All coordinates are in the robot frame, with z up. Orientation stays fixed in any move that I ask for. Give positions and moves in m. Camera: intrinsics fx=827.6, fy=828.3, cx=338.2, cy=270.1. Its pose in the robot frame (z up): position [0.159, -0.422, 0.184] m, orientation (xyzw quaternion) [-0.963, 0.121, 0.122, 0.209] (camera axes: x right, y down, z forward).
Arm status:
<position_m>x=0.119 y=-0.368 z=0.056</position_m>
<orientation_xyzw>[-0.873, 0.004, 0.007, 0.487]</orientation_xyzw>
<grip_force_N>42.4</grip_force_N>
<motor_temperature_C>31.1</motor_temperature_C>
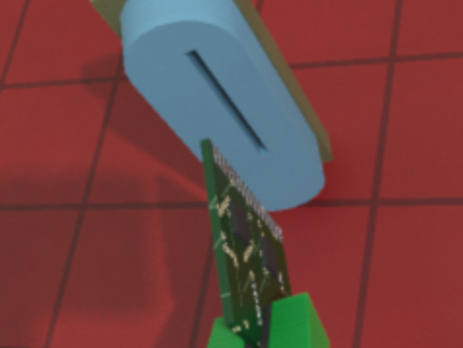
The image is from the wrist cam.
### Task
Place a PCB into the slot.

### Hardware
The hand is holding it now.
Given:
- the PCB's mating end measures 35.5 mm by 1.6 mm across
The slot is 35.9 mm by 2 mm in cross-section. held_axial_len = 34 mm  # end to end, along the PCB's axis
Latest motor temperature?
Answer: 31.1 C
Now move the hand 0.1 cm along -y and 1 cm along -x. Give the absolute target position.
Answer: x=0.109 y=-0.369 z=0.056
